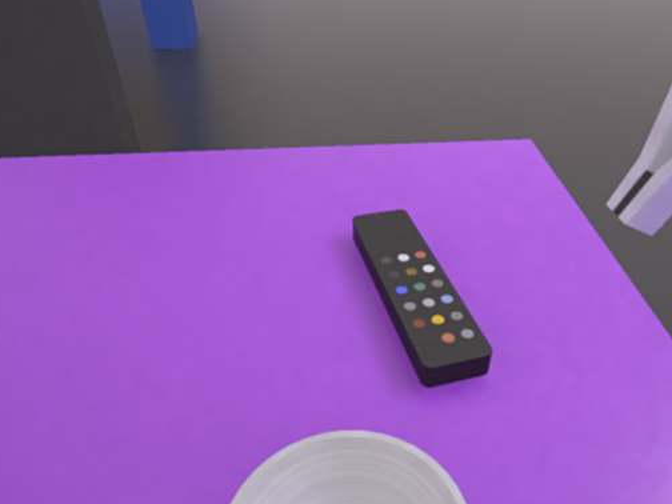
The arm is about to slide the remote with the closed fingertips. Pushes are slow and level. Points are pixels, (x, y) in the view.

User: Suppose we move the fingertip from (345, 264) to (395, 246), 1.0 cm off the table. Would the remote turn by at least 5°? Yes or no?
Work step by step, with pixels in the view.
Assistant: In the view, it goes mostly right.
The center of mass is at (412, 285).
The push's line passes above the center of mass.
Pushing right, above the center of mass, turns it clockwise.
Answer: Yes
